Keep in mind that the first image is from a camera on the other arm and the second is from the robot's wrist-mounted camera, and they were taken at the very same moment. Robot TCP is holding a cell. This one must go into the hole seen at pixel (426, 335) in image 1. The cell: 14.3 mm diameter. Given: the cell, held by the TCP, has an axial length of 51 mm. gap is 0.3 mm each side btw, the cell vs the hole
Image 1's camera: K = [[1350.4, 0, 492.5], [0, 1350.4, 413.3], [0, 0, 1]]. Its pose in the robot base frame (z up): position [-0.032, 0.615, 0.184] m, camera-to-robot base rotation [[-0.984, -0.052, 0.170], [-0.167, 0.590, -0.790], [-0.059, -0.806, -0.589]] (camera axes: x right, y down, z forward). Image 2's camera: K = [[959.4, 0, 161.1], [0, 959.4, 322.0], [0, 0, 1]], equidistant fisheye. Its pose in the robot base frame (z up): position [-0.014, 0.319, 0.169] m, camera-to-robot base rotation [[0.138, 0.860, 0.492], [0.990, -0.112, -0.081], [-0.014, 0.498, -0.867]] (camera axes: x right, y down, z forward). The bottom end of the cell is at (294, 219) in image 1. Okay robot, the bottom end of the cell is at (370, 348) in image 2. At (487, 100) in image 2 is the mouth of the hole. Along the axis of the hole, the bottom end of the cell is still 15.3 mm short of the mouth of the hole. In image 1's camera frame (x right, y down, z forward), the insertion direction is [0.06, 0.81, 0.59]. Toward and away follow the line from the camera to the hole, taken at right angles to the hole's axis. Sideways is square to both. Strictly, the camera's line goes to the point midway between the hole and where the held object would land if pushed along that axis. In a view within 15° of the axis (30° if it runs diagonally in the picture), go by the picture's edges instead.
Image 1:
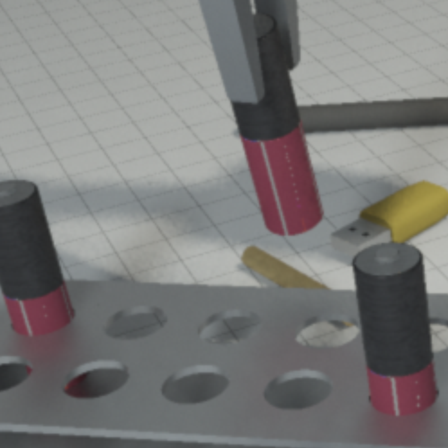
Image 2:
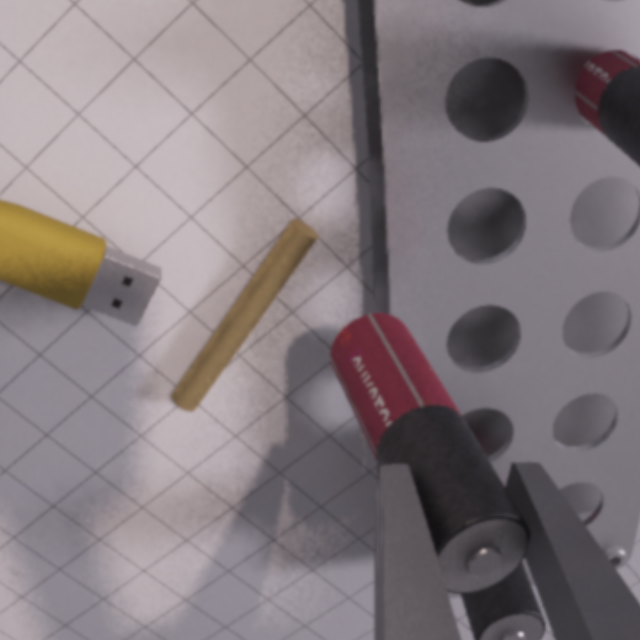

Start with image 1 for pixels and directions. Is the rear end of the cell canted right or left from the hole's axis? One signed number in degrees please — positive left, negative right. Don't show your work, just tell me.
4
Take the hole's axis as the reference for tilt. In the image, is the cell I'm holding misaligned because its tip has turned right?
Yes
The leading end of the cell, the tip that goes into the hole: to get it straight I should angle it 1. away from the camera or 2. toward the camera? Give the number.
2
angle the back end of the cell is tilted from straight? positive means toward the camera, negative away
+6°
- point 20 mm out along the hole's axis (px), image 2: (526, 139)
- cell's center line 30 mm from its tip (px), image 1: (265, 109)
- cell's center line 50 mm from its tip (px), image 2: (481, 557)
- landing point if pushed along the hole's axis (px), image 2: (355, 304)
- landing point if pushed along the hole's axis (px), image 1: (303, 274)
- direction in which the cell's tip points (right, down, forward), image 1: [0.12, 0.72, 0.68]
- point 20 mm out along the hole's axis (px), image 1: (418, 258)
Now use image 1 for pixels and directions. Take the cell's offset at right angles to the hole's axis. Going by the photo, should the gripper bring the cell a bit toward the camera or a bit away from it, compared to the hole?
A bit toward the camera, 34.7 mm.
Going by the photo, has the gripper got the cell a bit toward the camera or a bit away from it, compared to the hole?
A bit away from the camera, 34.7 mm.
